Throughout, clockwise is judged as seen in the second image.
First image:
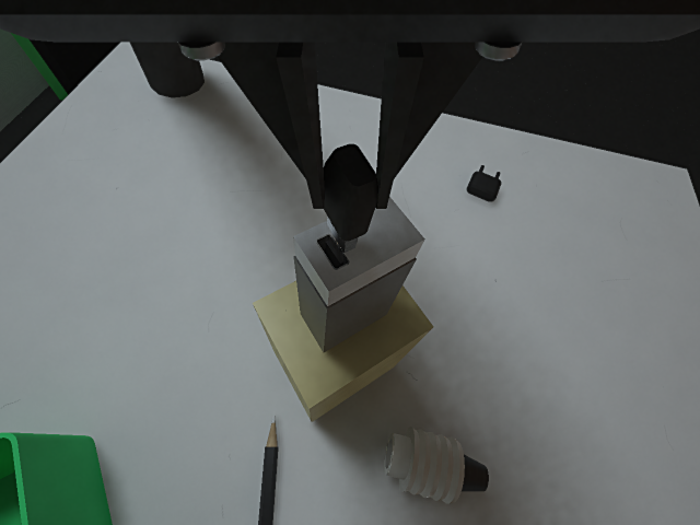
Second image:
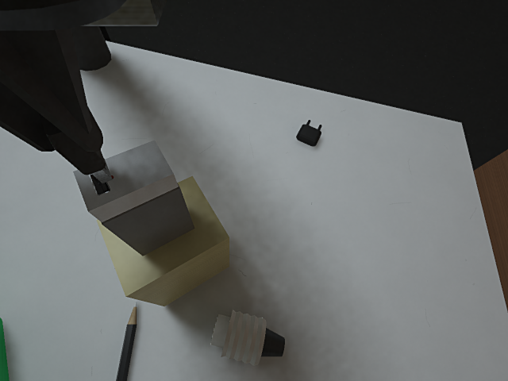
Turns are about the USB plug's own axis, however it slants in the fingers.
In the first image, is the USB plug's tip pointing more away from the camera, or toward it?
away
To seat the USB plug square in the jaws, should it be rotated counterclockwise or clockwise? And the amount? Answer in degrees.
clockwise, 29 degrees
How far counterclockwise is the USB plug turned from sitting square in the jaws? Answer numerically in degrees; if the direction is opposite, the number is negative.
29
